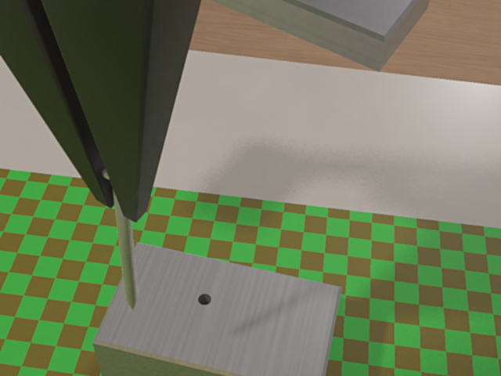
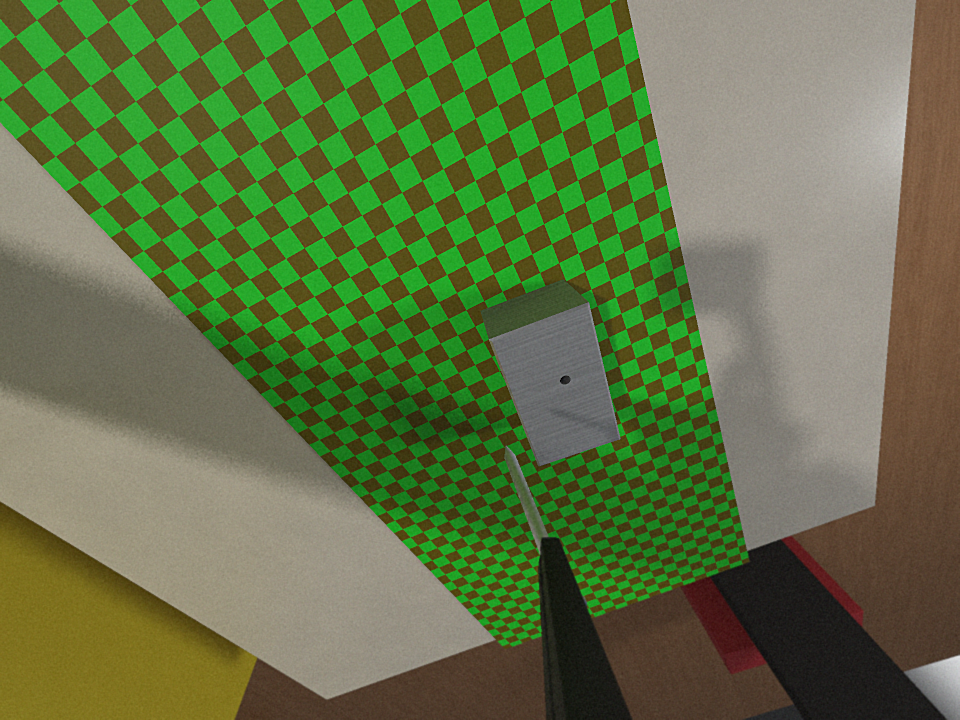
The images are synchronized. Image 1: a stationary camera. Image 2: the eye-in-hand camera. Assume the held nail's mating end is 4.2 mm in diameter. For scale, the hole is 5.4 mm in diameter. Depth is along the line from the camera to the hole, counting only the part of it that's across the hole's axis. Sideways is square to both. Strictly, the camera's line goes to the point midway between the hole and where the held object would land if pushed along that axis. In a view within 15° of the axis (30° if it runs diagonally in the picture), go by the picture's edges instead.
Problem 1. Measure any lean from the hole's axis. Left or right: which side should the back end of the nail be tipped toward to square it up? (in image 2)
Left

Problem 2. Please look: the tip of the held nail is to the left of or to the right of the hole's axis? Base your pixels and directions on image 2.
left
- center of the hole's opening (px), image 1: (204, 299)
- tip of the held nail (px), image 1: (133, 309)
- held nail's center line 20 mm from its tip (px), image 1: (128, 268)
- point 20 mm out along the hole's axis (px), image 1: (203, 270)
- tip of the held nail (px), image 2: (505, 446)
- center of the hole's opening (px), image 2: (565, 380)
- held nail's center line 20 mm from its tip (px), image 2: (520, 484)
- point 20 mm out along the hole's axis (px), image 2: (578, 402)
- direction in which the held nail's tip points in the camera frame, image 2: [-0.17, -0.42, 0.89]
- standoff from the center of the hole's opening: 44.9 mm
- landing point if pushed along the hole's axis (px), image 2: (491, 385)
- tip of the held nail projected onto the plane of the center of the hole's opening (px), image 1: (145, 373)

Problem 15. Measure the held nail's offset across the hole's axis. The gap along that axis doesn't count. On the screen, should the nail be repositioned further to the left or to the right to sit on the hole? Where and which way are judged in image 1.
It should be repositioned further to the right.
